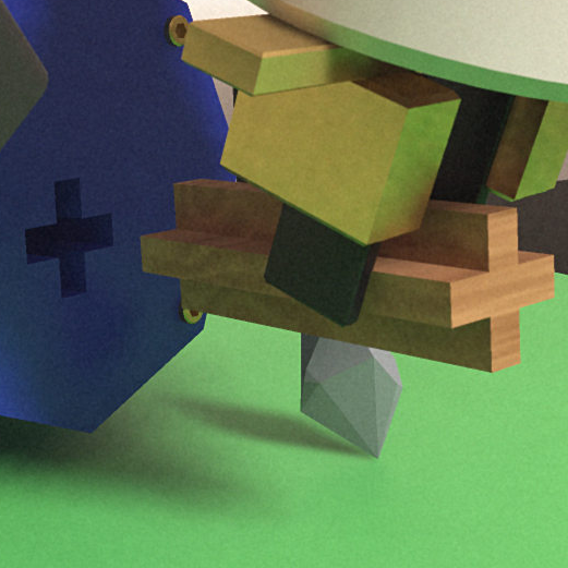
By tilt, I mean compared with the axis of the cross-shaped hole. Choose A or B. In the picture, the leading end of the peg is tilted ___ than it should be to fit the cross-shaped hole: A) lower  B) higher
B

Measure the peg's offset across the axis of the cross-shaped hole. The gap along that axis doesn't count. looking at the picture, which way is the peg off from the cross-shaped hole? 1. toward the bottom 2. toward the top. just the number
2

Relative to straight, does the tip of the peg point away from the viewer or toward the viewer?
away
